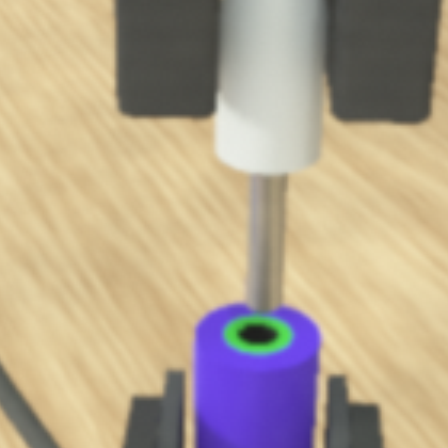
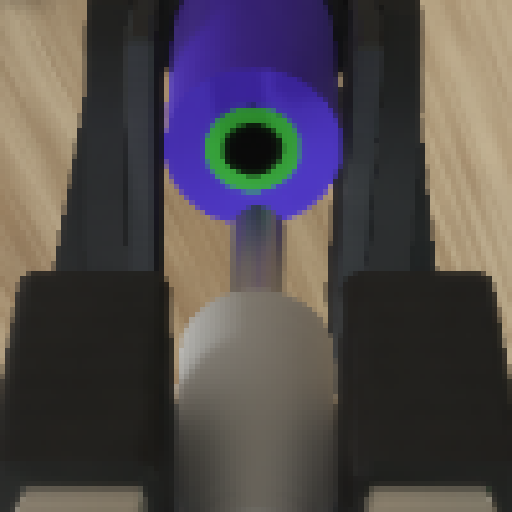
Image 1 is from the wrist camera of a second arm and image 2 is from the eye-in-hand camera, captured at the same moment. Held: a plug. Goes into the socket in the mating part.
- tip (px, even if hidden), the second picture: (257, 224)
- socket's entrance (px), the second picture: (252, 149)
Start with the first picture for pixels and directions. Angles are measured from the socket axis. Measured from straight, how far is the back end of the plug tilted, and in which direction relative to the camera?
2°, away from the camera
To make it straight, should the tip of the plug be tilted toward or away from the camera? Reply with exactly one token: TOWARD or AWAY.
AWAY
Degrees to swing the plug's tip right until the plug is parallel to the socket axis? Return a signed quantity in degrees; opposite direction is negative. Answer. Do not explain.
0
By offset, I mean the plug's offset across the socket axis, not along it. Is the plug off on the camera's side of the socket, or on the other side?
the camera's side
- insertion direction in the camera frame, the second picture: [0.00, -0.63, 0.78]
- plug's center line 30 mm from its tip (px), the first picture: (272, 37)
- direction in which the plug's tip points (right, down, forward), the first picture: [-0.03, 0.86, 0.51]
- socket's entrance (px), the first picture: (258, 334)
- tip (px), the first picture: (263, 306)
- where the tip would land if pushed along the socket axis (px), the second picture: (257, 186)
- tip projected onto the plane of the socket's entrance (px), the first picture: (262, 351)
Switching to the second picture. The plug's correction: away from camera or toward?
Toward the camera.
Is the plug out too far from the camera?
Yes
